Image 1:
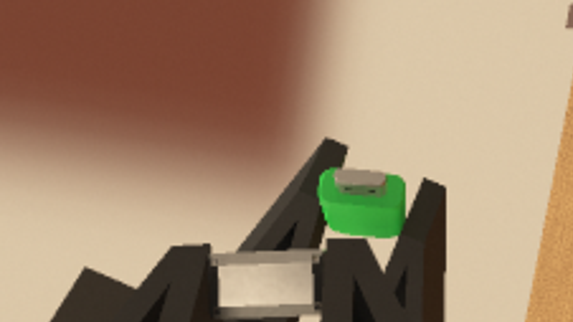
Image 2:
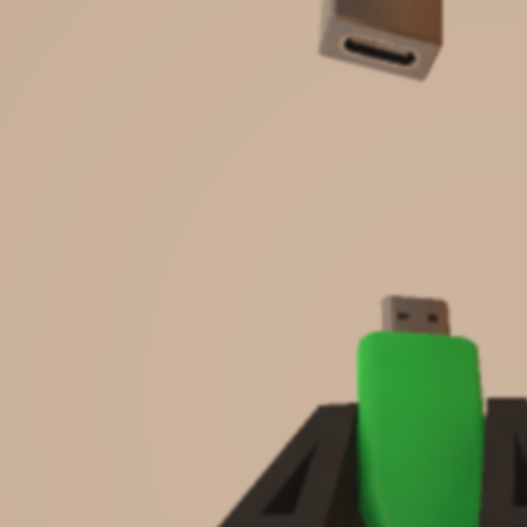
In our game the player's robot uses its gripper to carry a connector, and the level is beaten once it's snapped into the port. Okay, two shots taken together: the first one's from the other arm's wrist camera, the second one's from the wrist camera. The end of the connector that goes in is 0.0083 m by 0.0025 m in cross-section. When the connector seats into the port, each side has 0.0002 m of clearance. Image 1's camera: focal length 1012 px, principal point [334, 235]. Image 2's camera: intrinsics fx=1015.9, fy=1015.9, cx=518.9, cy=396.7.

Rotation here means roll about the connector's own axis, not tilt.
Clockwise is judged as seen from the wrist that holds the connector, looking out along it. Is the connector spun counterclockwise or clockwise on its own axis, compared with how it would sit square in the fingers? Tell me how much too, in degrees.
17° clockwise
